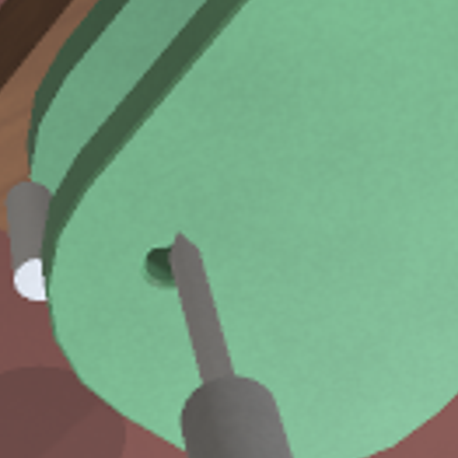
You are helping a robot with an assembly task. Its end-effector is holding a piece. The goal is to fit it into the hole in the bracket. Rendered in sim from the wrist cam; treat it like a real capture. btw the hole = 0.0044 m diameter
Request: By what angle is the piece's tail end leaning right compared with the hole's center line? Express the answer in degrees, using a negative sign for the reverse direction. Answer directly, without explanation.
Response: 2
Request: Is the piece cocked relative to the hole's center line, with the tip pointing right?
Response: No
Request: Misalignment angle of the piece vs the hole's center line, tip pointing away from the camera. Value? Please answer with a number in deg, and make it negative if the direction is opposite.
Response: 5
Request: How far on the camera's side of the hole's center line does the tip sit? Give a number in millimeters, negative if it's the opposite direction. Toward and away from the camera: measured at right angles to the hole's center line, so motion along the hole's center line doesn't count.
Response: 10.5
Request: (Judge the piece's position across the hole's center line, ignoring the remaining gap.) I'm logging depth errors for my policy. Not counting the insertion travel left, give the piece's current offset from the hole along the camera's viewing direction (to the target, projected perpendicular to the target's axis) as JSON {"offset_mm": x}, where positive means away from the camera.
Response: {"offset_mm": -10.5}
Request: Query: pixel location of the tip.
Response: (178, 234)
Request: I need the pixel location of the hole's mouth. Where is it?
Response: (167, 265)
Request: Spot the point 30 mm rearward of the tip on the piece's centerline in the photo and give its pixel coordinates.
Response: (226, 408)
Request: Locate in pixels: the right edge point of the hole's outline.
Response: (188, 261)
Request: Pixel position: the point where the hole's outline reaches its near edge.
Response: (163, 247)
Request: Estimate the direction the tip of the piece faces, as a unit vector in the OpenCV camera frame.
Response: [-0.19, -0.66, 0.73]
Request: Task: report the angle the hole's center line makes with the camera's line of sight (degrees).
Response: 34°
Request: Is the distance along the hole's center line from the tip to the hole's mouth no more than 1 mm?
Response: No
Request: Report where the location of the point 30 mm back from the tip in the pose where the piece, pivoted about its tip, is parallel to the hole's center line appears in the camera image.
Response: (219, 435)
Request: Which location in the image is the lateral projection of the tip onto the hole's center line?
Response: (179, 329)
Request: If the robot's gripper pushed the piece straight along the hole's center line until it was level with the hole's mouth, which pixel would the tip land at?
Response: (166, 171)
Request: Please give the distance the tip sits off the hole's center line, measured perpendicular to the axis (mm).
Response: 10.6 mm
